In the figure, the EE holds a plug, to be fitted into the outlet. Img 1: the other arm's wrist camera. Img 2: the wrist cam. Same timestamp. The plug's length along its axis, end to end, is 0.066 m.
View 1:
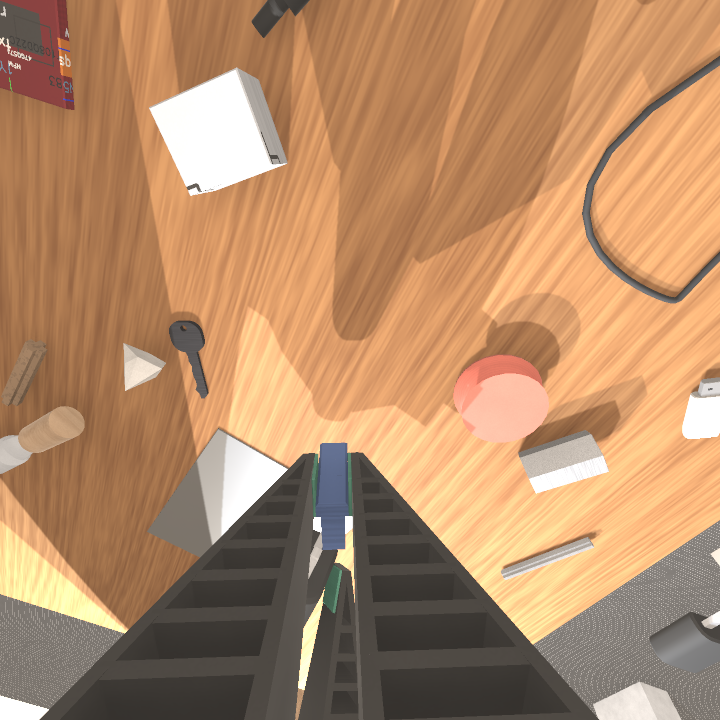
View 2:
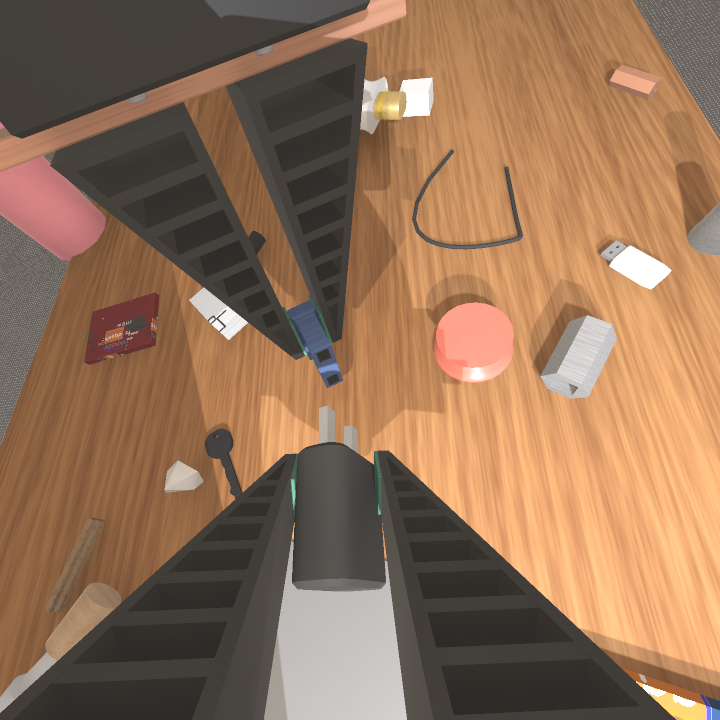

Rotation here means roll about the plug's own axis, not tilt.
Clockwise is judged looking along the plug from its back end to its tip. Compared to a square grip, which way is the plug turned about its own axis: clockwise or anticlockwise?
anticlockwise

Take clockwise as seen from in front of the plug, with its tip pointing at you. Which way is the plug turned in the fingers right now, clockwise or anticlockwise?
clockwise
